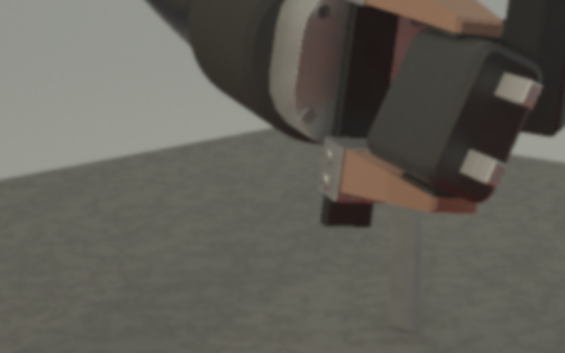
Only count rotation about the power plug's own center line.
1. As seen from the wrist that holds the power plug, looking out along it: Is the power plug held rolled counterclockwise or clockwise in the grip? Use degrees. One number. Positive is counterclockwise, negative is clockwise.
+19
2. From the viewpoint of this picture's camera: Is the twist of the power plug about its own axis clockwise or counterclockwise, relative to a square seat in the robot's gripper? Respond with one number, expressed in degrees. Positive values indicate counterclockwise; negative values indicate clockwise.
-19
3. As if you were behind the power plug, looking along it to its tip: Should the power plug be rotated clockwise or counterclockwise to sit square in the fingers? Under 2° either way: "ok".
clockwise
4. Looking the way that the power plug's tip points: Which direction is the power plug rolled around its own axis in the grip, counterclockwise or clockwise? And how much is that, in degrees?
19° counterclockwise
